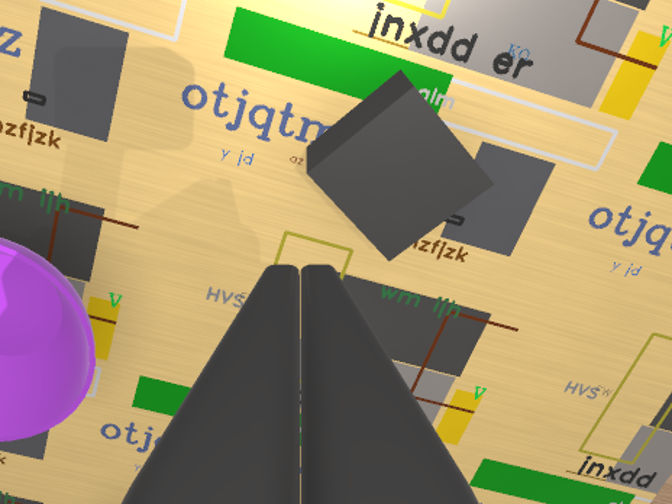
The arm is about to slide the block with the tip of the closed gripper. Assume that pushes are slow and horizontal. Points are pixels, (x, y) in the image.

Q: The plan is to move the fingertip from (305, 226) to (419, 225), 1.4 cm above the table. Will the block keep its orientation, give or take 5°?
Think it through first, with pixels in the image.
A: In the image, it goes mostly right.
The center of mass is at (394, 164).
The push's line passes below the center of mass.
Pushing right, below the center of mass, turns it counterclockwise.
Answer: No
